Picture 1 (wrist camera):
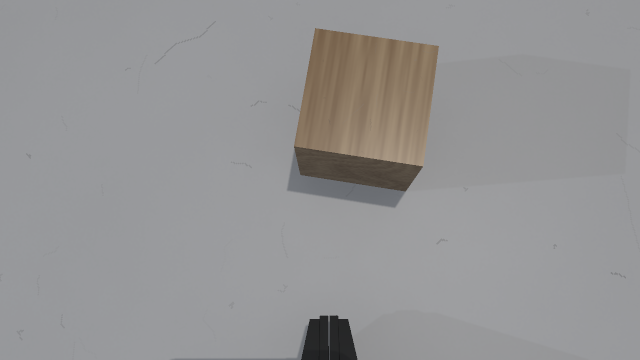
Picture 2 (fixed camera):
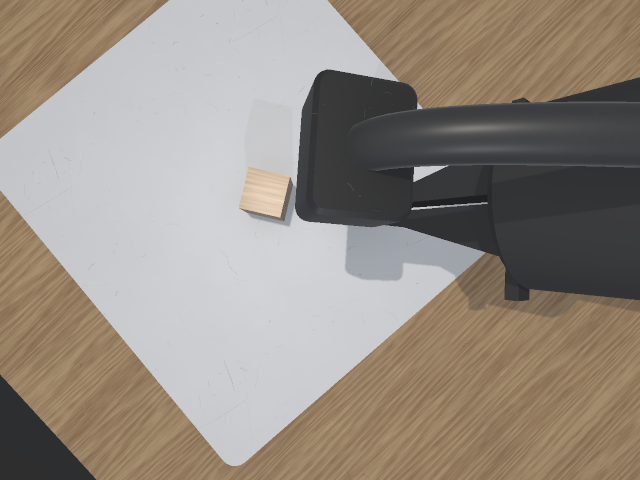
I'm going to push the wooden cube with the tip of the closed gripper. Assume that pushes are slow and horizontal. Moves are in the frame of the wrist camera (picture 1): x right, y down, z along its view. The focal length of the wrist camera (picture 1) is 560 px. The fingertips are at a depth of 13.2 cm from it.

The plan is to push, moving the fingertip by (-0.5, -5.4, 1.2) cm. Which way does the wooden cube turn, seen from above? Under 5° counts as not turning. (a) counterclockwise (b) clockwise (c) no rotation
b
